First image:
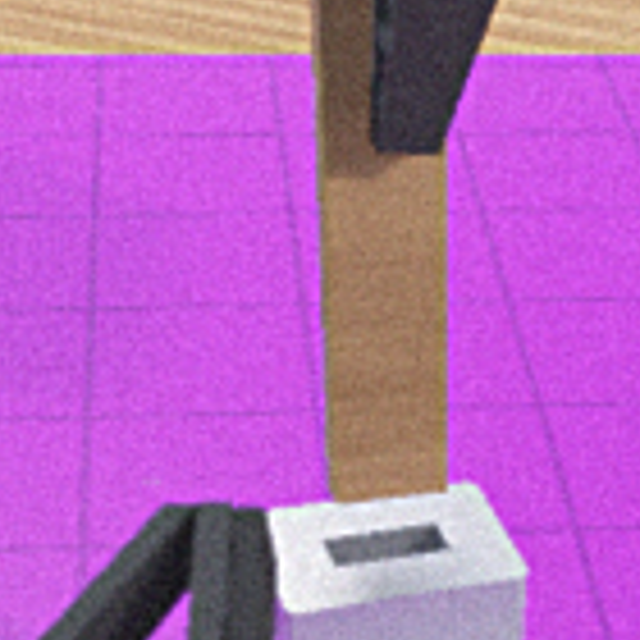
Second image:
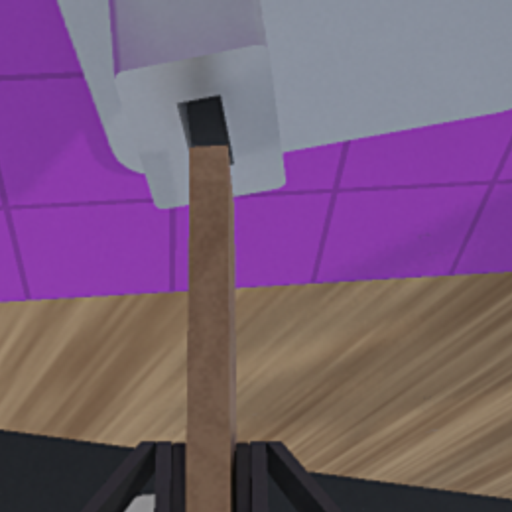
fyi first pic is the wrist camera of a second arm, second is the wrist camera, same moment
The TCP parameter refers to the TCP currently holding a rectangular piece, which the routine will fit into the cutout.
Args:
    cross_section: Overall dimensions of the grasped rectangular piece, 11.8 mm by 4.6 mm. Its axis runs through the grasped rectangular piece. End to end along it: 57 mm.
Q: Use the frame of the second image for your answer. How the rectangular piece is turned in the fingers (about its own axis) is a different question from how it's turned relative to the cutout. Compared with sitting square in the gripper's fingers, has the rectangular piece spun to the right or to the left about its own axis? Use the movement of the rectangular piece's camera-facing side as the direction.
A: Left
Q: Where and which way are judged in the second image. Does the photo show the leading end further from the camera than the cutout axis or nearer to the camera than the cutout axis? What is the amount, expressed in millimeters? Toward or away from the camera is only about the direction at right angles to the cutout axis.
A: 0.0 mm
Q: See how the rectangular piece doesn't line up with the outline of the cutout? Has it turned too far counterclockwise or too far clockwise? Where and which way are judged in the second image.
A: clockwise
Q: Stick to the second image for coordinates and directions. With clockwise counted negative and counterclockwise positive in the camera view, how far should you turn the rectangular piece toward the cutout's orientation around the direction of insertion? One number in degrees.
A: +4°
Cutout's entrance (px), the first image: (385, 544)
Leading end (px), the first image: (387, 489)
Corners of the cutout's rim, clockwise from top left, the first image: (320, 539), (435, 521), (451, 550), (334, 568)
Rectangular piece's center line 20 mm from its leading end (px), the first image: (384, 308)
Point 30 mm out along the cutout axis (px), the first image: (391, 288)
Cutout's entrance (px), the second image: (206, 135)
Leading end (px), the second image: (212, 178)
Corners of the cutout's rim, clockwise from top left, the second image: (176, 103), (220, 94), (234, 164), (194, 171)
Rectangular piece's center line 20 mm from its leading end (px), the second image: (213, 317)
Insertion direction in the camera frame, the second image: [-0.10, -0.92, 0.39]
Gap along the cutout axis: 7.0 mm
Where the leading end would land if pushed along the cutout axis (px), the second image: (207, 135)
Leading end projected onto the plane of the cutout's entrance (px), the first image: (386, 545)
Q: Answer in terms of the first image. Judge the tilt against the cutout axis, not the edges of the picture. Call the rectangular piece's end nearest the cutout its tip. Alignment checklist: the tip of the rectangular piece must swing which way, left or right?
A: left
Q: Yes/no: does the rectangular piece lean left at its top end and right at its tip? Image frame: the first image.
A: yes
